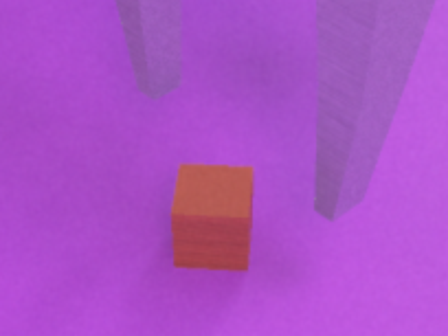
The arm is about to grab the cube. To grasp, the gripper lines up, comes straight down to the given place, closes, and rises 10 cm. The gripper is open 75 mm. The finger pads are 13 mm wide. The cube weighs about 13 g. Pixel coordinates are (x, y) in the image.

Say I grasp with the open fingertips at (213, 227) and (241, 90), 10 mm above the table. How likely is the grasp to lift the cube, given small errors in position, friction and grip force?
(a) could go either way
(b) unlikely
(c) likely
b
